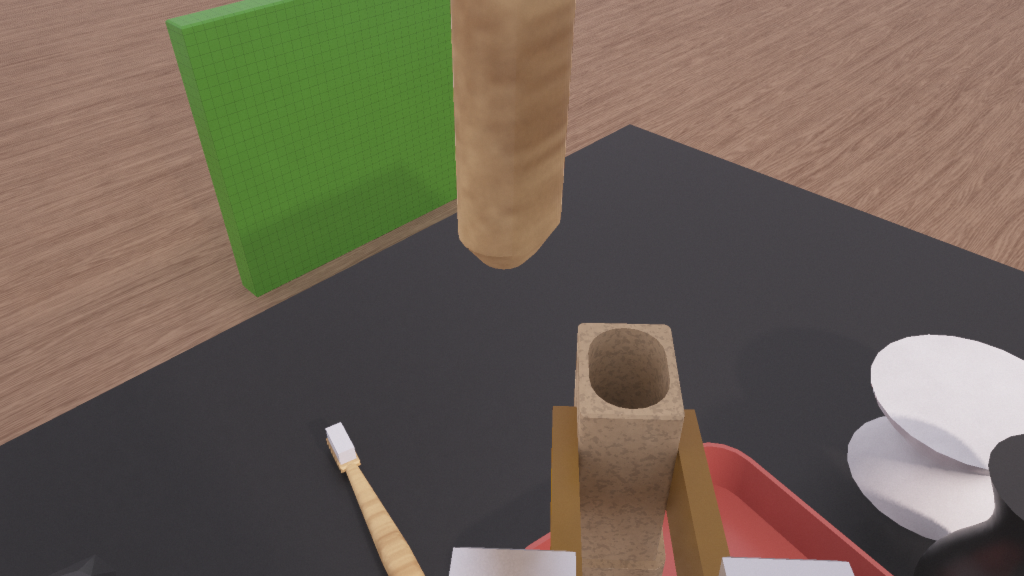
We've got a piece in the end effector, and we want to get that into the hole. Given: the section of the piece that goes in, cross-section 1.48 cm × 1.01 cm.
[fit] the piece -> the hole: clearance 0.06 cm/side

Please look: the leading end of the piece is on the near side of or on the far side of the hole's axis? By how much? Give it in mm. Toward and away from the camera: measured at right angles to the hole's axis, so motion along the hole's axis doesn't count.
far side, 1 mm

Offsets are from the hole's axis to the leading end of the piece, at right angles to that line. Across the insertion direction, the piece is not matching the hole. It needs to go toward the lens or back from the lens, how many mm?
Toward the lens, 1 mm.

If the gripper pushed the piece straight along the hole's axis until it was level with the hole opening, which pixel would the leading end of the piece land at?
(512, 354)

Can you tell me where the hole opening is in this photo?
(628, 366)

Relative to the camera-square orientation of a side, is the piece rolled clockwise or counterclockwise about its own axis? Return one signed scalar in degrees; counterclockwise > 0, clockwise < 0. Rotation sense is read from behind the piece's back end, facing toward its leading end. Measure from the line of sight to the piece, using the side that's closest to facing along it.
-35

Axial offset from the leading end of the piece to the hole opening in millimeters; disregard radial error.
19 mm

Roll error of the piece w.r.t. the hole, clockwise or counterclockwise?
clockwise

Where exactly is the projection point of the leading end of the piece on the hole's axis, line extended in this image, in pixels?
(640, 260)

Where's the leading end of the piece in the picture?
(509, 249)

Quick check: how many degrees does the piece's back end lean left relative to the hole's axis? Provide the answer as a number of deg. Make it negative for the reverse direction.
-2

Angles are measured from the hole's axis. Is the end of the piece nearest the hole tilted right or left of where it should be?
left

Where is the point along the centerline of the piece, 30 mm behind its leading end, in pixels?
(514, 17)

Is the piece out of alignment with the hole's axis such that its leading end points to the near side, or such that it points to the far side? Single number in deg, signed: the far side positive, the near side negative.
-1

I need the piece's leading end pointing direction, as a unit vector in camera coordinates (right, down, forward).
[-0.02, 0.78, 0.63]

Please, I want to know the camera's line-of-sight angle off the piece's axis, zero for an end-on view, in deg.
54°
